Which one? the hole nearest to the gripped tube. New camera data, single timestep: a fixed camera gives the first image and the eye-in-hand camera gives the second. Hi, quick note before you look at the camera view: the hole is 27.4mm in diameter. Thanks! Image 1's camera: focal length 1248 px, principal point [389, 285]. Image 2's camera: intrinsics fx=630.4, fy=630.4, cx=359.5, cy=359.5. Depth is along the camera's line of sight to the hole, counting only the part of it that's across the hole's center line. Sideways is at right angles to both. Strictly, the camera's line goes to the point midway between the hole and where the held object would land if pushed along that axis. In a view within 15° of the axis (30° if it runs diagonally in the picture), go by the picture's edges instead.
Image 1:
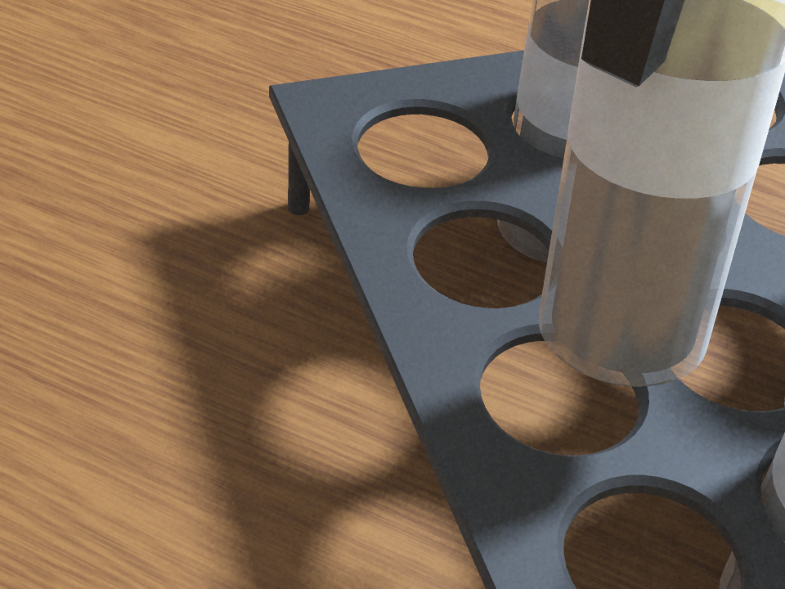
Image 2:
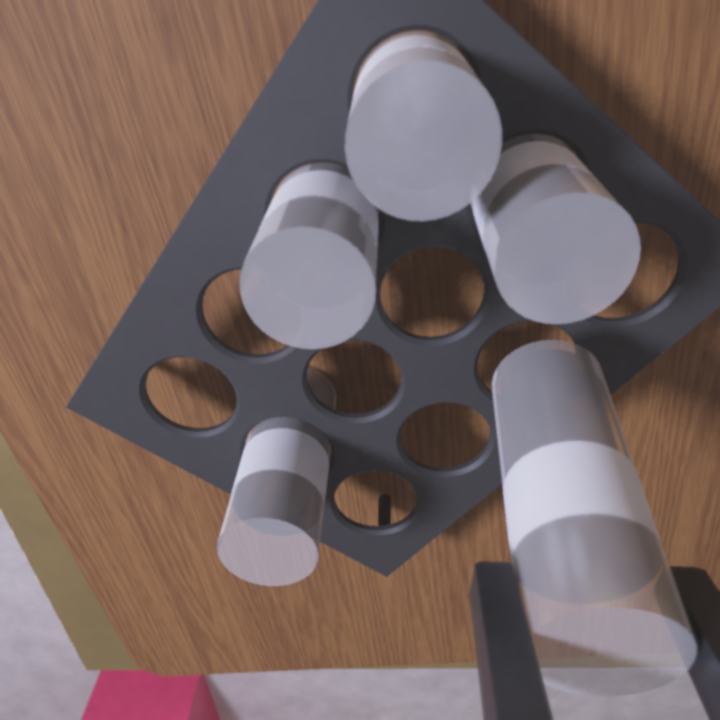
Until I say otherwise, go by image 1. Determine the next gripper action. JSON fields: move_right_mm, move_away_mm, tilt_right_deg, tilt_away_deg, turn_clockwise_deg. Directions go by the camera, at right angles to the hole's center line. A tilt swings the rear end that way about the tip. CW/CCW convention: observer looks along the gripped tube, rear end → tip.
{"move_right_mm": -7.1, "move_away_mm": 2.3, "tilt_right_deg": 2, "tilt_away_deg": -4, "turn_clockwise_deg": 0}
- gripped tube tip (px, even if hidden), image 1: [621, 332]
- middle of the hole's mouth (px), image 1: [561, 386]
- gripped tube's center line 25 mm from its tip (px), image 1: [650, 202]
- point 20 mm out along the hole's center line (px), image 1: [581, 303]
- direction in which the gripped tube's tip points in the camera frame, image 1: [-0.05, 0.77, 0.63]
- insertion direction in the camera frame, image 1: [-0.06, 0.72, 0.70]
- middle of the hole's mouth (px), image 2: [527, 366]
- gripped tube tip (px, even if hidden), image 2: [545, 381]
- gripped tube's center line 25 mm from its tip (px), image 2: [561, 453]
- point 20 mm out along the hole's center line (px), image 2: [542, 410]
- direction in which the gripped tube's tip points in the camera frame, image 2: [0.10, -0.59, 0.80]
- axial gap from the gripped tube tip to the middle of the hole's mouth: 18.2 mm
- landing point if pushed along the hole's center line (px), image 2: [531, 343]
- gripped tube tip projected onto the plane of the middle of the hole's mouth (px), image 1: [600, 407]
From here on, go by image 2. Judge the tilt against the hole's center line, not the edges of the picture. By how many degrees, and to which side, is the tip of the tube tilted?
5° to the right
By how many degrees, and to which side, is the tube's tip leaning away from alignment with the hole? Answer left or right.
5 degrees, right
